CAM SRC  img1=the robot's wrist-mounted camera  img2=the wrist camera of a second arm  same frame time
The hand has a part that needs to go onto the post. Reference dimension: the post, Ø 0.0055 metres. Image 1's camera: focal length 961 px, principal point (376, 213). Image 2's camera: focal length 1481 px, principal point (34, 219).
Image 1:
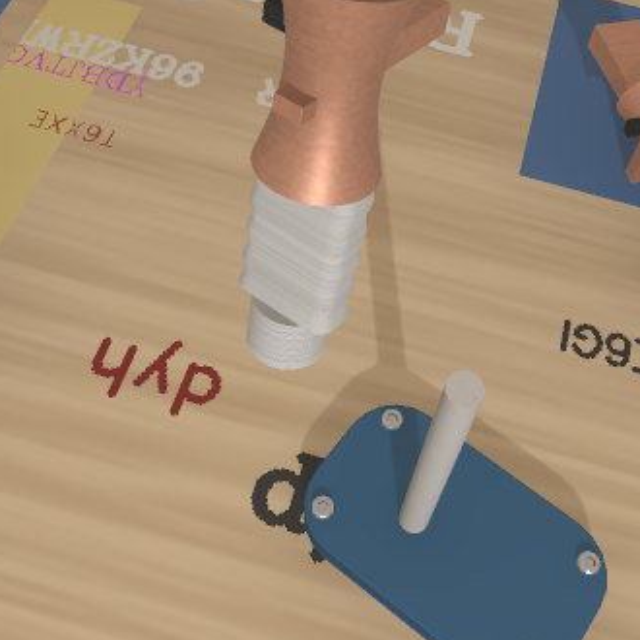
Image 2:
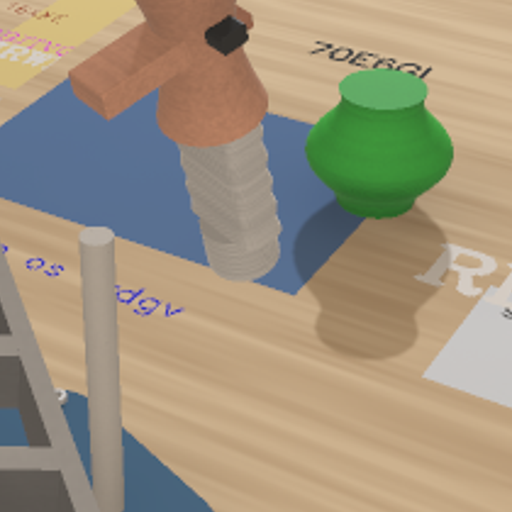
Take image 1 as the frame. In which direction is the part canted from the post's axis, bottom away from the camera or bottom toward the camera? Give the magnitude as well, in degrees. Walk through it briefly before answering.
Bottom at (285, 340)
30 mm back along its center line: (317, 160)
If it were straight, that would be at (288, 211)
The difference has a component of 62.6 px away from the camera
At about 7.46 px/mm, that's 62.6 / 7.46 = 8.4 mm
Its top leans asin(8.4 / 30) = 16° that way, so its bottom points toward the camera
So: Toward, 16°
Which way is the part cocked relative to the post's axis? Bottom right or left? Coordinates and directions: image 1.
Left
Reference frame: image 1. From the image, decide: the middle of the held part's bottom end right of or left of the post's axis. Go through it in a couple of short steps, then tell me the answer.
Bottom at (285, 340), post at (464, 388)
Gap along the axis ≈ 3.5 mm
Pushed straight on, it lands at (285, 352)
Its miss has a component of 183.5 px left
Scale that way ≈ 7.44 px/mm
Offset = 183.5 / 7.44 = 24.7 mm
So: Left
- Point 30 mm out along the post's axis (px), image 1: (510, 273)
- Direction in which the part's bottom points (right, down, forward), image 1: [-0.18, 0.76, 0.63]
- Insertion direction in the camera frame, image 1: [-0.09, 0.57, 0.82]
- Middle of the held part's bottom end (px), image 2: (244, 255)
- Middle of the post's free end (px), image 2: (96, 235)
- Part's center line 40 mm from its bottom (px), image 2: (198, 46)
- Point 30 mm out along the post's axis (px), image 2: (88, 61)
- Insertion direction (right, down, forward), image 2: [0.06, 0.84, 0.54]
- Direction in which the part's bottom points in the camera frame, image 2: [0.24, 0.68, 0.69]
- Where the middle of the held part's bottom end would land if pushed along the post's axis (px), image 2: (243, 275)
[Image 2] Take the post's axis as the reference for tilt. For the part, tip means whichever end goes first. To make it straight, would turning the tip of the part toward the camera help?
Yes
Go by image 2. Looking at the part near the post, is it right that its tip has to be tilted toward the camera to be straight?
Yes
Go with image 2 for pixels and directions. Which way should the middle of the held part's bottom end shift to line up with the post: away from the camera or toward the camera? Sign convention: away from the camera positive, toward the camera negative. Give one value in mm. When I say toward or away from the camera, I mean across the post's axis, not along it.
+11.2
